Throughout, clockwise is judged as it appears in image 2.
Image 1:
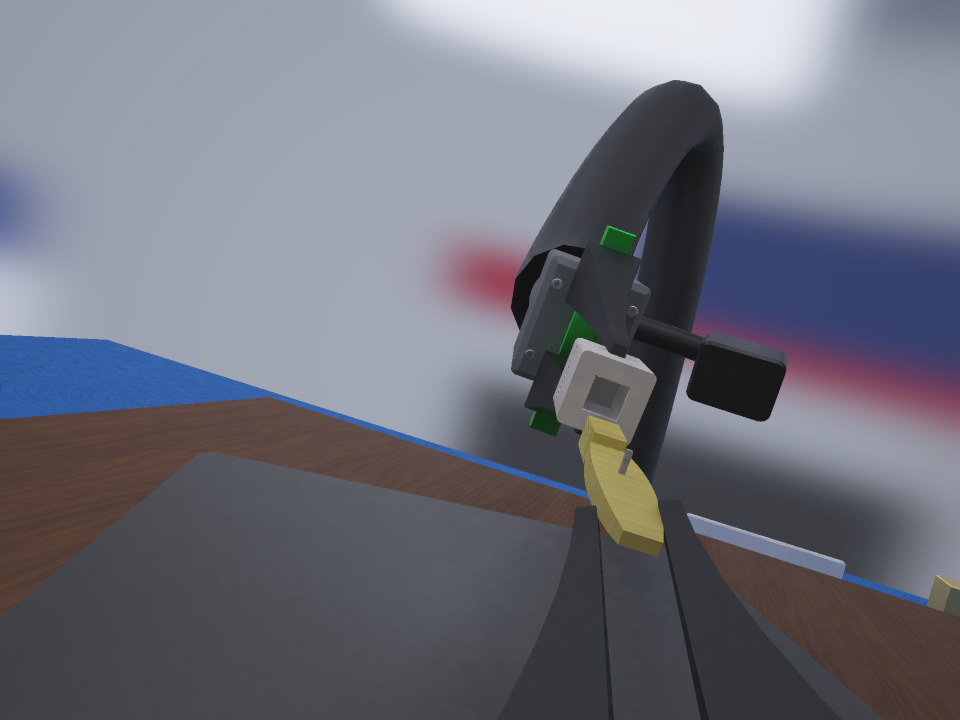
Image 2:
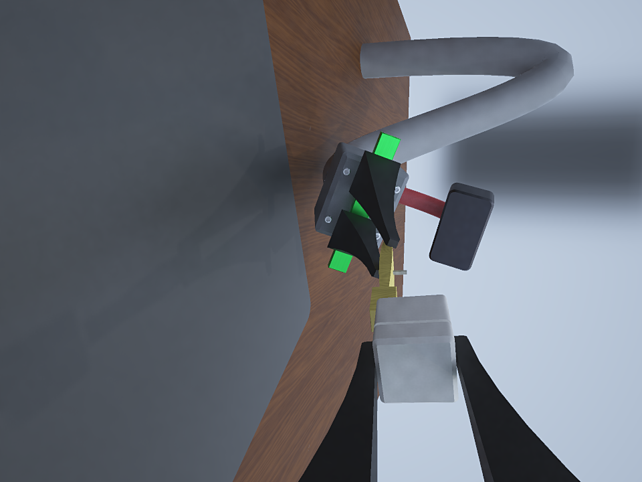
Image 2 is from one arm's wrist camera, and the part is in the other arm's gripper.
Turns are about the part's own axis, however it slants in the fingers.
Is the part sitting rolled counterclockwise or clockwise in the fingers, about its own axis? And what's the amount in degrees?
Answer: counterclockwise, 26 degrees
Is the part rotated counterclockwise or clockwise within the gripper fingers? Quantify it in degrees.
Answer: counterclockwise, 26 degrees
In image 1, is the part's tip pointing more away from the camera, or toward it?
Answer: away
